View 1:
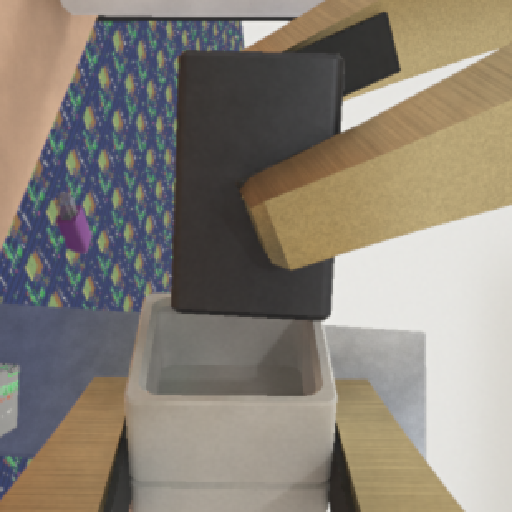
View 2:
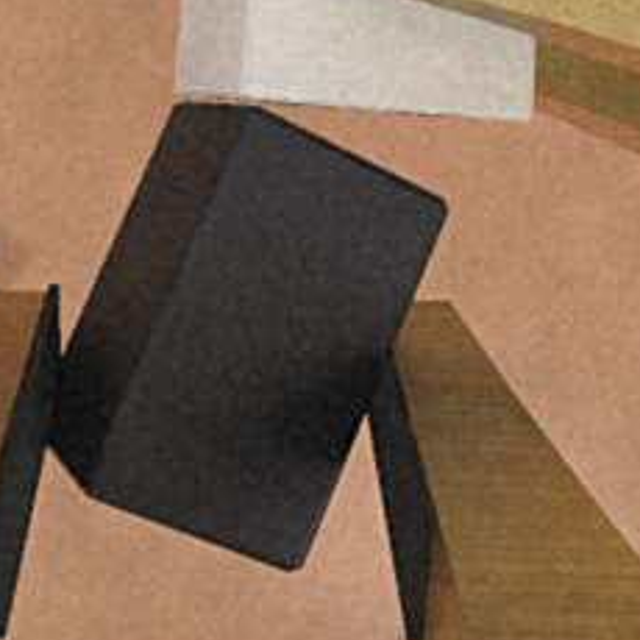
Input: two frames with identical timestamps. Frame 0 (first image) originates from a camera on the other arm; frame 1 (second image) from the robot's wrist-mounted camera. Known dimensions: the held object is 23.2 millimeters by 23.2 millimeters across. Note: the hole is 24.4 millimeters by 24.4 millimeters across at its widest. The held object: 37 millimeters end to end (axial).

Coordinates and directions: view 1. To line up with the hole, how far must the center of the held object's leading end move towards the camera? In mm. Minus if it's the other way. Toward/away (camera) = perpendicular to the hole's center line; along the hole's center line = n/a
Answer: 4

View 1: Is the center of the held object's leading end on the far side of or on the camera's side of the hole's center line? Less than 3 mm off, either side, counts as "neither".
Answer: far side

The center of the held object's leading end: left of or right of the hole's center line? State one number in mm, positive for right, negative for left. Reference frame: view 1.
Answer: 4

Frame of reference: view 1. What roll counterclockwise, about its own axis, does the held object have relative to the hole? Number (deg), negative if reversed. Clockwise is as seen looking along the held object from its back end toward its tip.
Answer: -6

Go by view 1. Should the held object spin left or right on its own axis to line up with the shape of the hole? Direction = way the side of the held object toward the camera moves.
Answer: right

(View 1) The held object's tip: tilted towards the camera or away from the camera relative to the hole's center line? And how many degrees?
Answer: towards, 21°

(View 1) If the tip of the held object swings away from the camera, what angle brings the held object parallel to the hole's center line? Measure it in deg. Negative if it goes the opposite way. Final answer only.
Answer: 21

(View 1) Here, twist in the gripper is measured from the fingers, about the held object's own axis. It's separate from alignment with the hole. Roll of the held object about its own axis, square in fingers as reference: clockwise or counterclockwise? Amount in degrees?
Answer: clockwise, 22°
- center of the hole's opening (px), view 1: (231, 341)
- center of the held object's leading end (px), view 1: (254, 303)
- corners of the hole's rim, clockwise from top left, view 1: (159, 299), (303, 301), (317, 392), (143, 390)
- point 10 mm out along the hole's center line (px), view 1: (231, 285)
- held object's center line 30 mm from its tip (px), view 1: (262, 110)
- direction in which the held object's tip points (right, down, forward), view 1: [-0.04, 0.99, 0.10]
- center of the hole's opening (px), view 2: (339, 107)
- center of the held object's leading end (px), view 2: (308, 147)
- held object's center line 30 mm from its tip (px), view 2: (187, 427)
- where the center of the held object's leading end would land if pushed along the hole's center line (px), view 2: (311, 105)
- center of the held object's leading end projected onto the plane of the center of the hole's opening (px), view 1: (253, 326)
